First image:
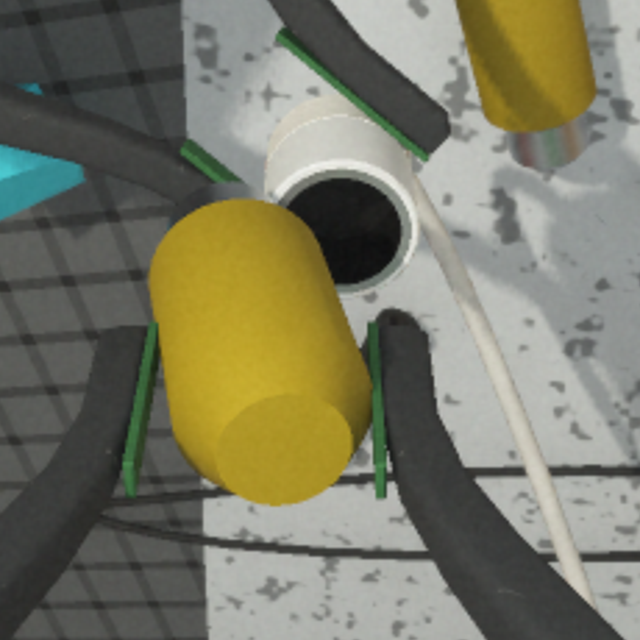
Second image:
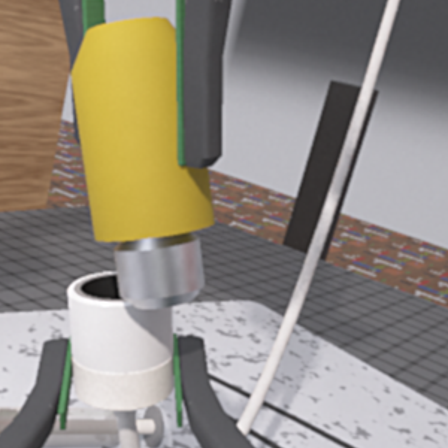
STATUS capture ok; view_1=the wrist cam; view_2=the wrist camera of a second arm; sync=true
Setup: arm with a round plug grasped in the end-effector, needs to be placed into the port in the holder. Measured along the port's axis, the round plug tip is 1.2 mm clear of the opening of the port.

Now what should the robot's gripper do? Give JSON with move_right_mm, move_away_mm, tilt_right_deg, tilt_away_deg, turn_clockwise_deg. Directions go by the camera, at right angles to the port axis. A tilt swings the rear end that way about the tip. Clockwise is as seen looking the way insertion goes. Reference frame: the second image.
{"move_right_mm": -8.8, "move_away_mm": 13.8, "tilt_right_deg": 6, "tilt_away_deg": -9, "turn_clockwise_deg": 0}
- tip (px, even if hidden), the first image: (223, 226)
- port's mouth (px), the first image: (340, 232)
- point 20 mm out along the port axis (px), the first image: (342, 306)
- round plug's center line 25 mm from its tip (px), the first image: (248, 321)
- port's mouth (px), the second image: (119, 286)
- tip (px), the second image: (163, 301)
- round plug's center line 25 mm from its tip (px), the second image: (146, 173)
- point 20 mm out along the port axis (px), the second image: (116, 193)
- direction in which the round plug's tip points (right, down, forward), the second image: [0.14, 0.97, 0.19]
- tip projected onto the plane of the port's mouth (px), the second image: (164, 307)
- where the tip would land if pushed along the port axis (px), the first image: (223, 222)
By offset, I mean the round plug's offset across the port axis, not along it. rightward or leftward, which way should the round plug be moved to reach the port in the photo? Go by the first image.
rightward
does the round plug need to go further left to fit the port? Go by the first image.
no
